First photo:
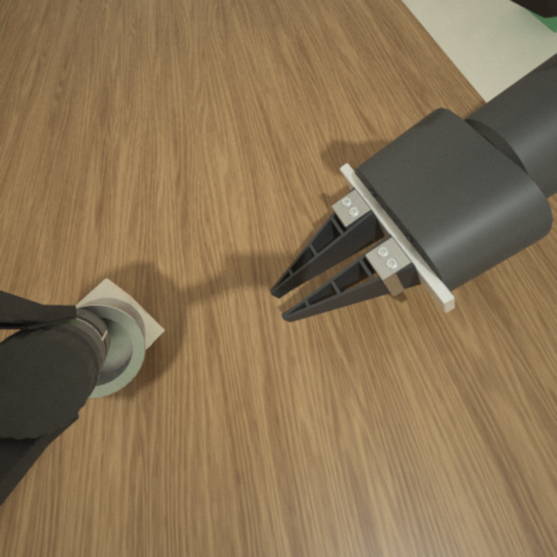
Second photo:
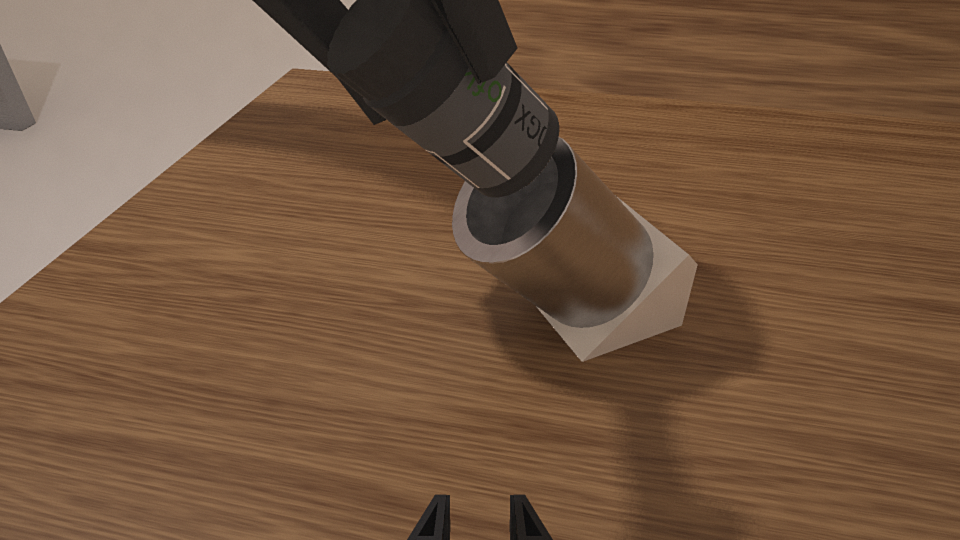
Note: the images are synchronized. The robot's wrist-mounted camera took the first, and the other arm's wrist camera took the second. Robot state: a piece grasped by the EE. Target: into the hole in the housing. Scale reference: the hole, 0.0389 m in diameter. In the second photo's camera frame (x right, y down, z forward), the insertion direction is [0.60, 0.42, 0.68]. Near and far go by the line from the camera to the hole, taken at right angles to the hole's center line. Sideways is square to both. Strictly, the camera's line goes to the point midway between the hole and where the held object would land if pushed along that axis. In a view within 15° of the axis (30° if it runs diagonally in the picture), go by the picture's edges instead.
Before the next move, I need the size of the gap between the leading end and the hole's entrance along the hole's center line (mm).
10
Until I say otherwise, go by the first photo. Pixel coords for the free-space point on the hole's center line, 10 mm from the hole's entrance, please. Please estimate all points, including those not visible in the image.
[92, 355]
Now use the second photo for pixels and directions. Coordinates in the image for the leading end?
[517, 153]
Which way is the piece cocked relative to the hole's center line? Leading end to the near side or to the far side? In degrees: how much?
1° to the near side
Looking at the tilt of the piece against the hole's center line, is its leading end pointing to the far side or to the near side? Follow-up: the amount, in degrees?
1° to the near side
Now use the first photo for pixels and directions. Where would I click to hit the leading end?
[71, 342]
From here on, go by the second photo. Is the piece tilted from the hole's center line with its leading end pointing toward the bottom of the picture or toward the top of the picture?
Up
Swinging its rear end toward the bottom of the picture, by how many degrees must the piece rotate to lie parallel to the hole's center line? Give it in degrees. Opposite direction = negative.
-2
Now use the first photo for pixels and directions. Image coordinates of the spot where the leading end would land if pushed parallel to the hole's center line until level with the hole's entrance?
[75, 338]
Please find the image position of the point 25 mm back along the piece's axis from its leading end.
[60, 354]
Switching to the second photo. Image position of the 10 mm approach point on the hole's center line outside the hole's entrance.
[493, 180]
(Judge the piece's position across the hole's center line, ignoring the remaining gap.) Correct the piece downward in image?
Yes
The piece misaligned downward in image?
No
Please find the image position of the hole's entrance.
[510, 195]
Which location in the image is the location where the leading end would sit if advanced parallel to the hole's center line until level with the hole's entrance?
[532, 168]
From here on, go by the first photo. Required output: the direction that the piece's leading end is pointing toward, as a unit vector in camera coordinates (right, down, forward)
[-0.38, -0.05, 0.92]
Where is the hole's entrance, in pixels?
[94, 351]
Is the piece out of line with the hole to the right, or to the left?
left
